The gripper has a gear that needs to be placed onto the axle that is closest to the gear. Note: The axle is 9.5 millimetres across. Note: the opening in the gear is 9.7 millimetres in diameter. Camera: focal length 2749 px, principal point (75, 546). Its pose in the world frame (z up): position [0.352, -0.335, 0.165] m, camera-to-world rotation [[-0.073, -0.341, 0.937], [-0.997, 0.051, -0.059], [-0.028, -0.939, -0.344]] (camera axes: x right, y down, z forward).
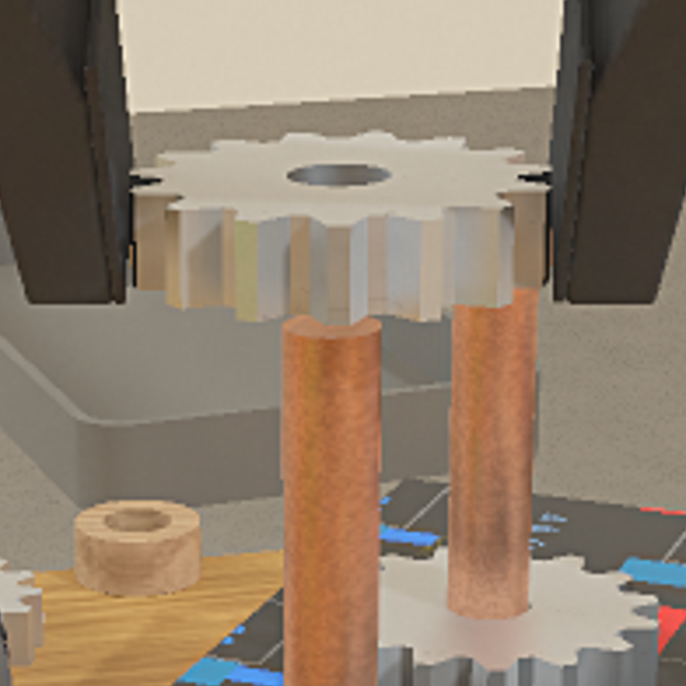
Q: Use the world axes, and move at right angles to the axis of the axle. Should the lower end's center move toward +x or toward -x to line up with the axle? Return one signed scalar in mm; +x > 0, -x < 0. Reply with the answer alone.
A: 1.5

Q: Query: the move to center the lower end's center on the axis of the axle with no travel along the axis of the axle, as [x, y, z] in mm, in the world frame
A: [1.5, 0.3, 0.0]

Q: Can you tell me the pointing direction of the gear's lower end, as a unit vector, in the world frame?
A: [0.00, 0.00, -1.00]

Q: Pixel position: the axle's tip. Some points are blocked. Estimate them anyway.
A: (332, 325)

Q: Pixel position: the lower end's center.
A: (338, 269)

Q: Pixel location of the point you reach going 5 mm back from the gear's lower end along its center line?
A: (338, 217)

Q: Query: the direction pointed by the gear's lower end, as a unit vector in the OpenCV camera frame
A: [0.03, 0.94, 0.34]

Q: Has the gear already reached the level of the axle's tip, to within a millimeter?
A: no

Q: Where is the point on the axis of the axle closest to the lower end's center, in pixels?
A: (332, 265)

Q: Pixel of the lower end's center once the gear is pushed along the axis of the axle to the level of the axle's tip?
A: (338, 329)
